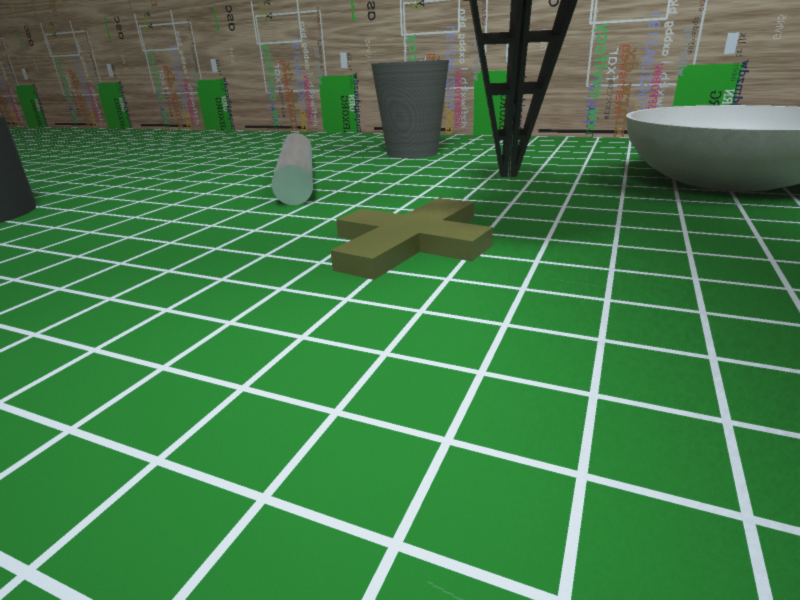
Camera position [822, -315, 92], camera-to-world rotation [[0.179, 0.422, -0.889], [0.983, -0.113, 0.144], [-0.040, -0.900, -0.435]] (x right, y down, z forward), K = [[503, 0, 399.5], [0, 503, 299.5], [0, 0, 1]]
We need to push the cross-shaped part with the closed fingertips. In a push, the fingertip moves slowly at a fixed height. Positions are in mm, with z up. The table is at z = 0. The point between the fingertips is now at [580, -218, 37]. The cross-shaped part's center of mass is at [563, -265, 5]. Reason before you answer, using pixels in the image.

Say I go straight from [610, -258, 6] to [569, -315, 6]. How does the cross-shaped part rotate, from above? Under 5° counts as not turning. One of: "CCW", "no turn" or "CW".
Center of mass: [411, 232]
Path: [448, 259] to [320, 243]
Looking along the push, its line passes 34 mm left of the center of mass.
Pushing on the left turns it clockwise.
Answer: CW
